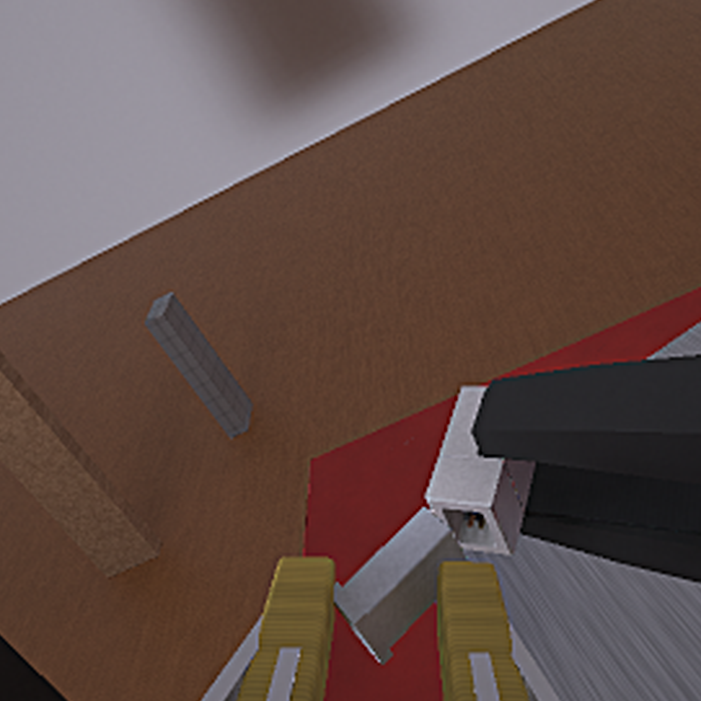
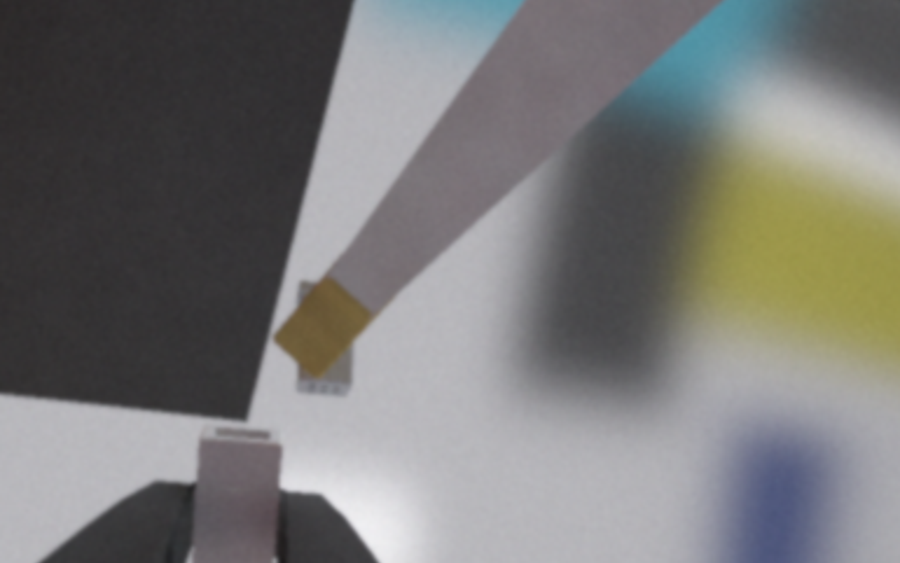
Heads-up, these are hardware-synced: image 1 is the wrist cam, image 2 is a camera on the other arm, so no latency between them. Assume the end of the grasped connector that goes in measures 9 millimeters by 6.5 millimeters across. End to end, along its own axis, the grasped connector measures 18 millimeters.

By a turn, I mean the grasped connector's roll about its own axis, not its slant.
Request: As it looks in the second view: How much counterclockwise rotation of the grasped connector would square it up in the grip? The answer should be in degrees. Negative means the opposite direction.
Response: +32
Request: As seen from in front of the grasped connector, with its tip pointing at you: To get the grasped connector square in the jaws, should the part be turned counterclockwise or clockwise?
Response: Counterclockwise
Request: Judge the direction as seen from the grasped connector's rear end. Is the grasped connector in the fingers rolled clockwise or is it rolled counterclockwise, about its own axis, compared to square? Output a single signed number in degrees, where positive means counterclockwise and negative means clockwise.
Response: +32
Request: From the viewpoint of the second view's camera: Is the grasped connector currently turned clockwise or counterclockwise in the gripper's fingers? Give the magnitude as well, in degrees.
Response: 32° clockwise
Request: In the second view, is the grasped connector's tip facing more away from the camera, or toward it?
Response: Toward
